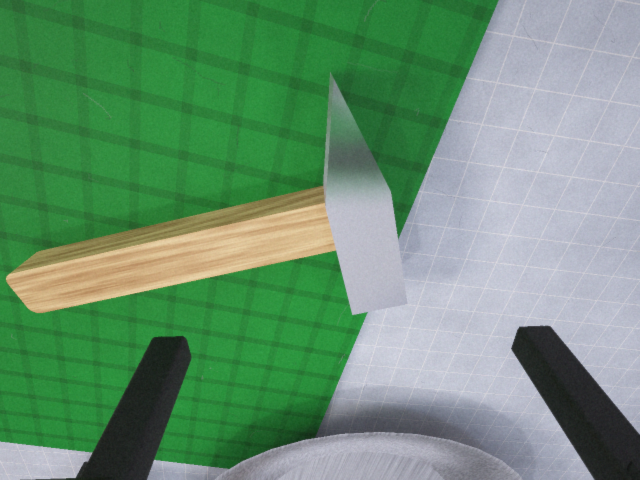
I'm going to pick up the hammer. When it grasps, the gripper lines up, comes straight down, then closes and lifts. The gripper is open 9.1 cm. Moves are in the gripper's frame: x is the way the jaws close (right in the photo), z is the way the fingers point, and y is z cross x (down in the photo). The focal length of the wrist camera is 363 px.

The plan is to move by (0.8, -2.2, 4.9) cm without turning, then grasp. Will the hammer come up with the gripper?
No.

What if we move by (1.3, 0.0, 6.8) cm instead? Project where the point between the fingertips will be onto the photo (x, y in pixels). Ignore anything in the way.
(366, 227)

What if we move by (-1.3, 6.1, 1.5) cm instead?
(311, 423)

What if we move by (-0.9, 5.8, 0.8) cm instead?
(323, 436)

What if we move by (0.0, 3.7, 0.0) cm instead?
(348, 420)
